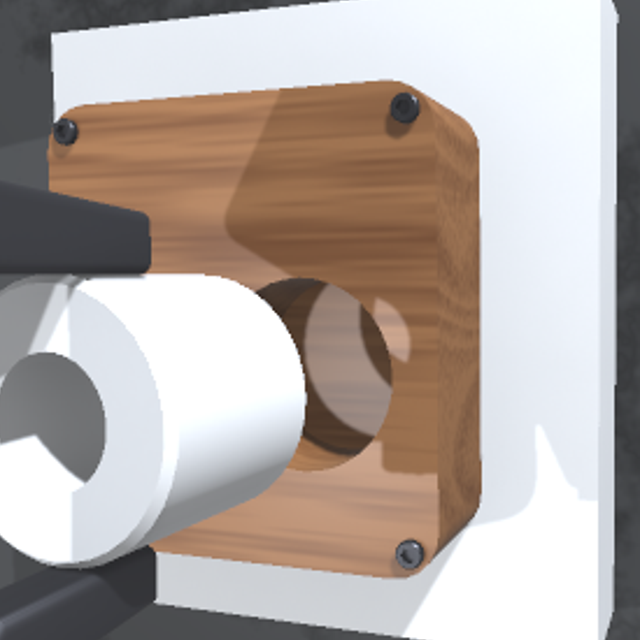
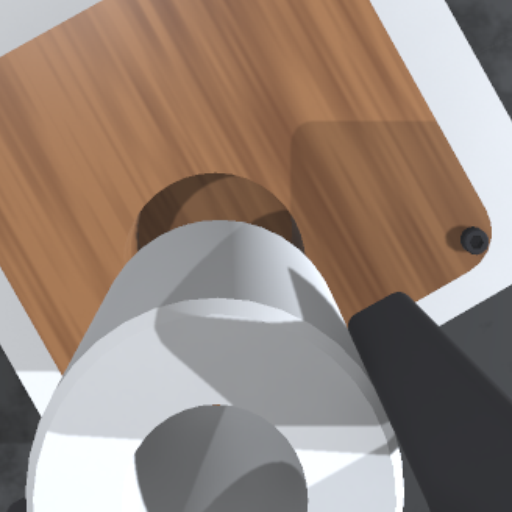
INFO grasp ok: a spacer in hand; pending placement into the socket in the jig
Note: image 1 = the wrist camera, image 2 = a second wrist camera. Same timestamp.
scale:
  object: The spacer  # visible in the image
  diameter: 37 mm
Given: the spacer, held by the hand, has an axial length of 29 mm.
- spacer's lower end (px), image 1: (203, 392)
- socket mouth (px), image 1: (301, 375)
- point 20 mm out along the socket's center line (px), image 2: (213, 311)
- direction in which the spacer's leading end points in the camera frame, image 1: [0.33, -0.05, 0.94]
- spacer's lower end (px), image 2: (219, 344)
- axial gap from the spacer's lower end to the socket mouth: 31.0 mm
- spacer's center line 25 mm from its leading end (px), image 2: (216, 470)
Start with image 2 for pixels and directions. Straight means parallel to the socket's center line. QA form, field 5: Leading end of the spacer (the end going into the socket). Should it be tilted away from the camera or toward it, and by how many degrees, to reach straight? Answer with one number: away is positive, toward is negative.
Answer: -2.5°
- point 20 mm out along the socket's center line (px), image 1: (243, 389)
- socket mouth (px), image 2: (214, 264)
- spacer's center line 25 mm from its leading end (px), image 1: (74, 418)
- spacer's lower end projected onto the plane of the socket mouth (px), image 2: (219, 261)
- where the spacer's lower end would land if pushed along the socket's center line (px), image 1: (301, 369)
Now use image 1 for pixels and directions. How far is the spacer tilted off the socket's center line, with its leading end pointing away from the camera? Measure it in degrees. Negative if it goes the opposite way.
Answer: -2.3
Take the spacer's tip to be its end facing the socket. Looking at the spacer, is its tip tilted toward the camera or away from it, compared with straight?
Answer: toward
